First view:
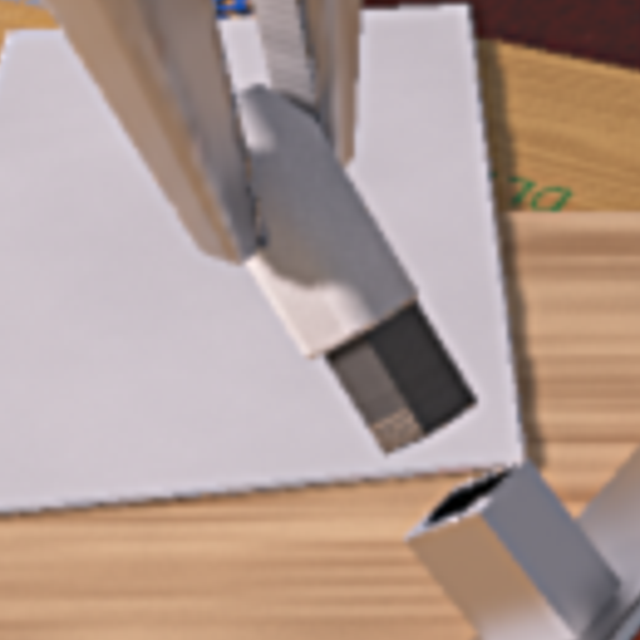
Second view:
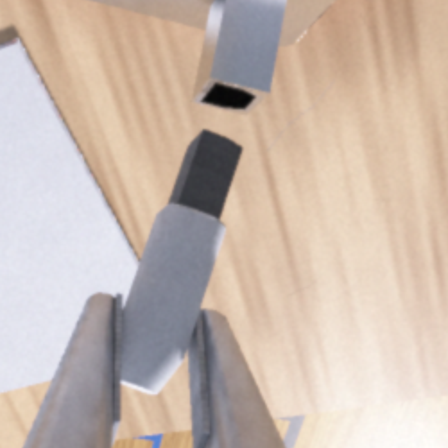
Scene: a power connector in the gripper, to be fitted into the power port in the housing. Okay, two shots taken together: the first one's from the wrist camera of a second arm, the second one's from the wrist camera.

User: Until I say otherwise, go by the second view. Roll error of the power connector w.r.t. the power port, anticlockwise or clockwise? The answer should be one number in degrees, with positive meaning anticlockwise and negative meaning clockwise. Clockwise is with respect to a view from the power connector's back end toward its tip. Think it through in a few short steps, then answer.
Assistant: Across its tip, its midline runs from [195, 136] to [237, 152]
Matched to the power port, that would run from [195, 136] to [237, 152]
So it's rolled about 0°
Answer: 0

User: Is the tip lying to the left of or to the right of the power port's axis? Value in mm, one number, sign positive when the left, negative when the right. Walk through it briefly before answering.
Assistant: Tip at [216, 144], power port at [229, 97]
Gap along the axis ≈ 9.1 mm
Pushed straight in, it lands at [226, 94]
Its miss has a component of 3.5 px to the left
Scale that way ≈ 5.77 px/mm
Offset = 3.5 / 5.77 = 0.6 mm
Answer: 0.6

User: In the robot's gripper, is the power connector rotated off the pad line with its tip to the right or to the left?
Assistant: Right

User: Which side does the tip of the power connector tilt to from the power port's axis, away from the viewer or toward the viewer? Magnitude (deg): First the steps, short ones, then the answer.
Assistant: If it were straight, the power connector would be seen about 74° from end-on
It's seen about 73° from end-on
Its back end leans 74 - 73 = 1° toward the viewer, so its tip points away from the viewer
Answer: Away, 1°

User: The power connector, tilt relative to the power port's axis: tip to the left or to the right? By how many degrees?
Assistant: Right, 7°

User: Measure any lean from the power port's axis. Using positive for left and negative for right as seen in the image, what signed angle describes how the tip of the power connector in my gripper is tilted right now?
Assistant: -7°

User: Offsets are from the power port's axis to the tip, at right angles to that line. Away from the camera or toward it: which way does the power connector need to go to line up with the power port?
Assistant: away

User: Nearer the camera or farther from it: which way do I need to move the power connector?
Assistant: Farther from it.
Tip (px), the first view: [427, 431]
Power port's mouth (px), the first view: [465, 499]
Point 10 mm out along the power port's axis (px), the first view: [413, 432]
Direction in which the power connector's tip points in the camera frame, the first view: [0.49, 0.84, 0.21]
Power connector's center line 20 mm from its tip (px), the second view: [179, 254]
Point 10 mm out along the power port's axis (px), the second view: [218, 151]
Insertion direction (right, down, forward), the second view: [0.21, -0.93, 0.30]
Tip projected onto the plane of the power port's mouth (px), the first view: [474, 492]

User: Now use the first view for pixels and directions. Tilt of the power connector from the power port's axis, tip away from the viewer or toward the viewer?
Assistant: Toward

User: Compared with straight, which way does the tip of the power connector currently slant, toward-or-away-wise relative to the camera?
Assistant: Toward the camera
